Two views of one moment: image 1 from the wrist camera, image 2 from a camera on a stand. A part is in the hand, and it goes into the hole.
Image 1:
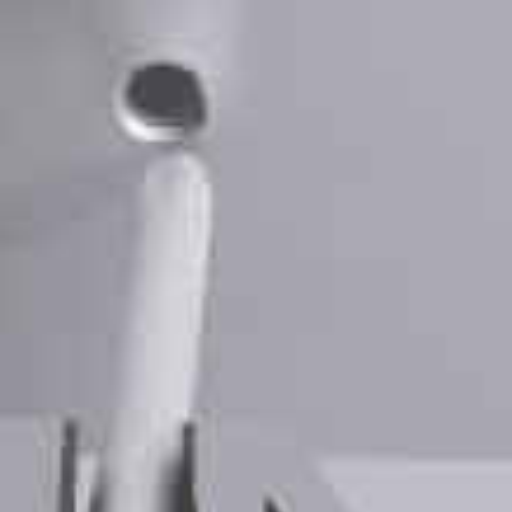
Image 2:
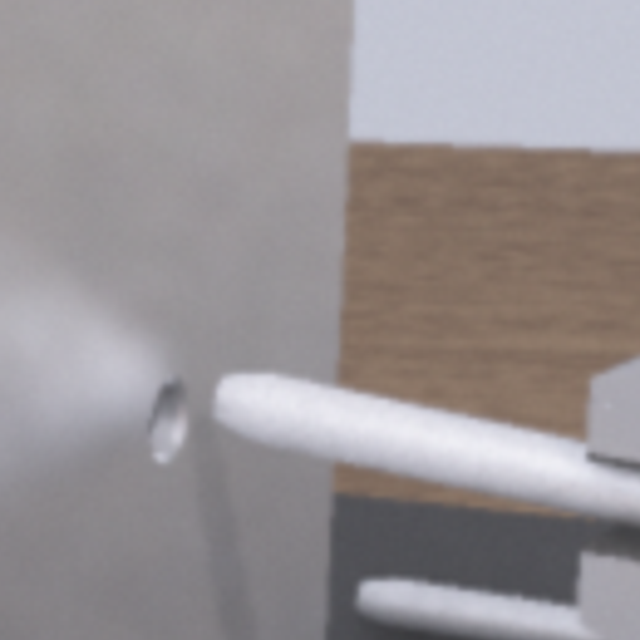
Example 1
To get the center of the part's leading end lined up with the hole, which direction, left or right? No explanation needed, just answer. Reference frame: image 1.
Left
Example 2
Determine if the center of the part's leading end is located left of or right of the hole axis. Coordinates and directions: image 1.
Right
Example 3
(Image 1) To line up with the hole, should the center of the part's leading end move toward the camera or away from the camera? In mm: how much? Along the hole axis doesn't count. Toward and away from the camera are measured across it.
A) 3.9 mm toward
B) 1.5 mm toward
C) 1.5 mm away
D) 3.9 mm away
A
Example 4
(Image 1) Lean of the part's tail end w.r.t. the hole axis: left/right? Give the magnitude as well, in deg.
Left, 4.2 degrees
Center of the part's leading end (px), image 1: x=176, y=173
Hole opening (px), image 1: x=162, y=102
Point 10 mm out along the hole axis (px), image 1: x=161, y=192
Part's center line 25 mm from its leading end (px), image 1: x=144, y=434
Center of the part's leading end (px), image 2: x=224, y=399
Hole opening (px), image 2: x=169, y=418
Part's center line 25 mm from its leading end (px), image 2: x=563, y=474
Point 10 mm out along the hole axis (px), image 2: x=302, y=438
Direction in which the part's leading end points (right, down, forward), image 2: [-0.86, -0.17, 0.49]
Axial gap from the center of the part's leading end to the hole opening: 2.4 mm
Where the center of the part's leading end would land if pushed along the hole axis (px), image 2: x=192, y=394
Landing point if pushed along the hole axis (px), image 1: x=176, y=152
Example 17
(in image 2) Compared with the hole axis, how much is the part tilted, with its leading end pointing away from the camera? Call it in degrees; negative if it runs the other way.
-1.1
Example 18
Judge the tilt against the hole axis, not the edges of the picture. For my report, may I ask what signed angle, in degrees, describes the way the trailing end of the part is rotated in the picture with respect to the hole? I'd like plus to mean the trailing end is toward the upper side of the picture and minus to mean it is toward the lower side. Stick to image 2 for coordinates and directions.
-4.0°
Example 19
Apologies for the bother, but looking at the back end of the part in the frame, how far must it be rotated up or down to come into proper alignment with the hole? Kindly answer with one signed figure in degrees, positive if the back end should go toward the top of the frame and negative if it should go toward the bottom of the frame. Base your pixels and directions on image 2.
+4.0°
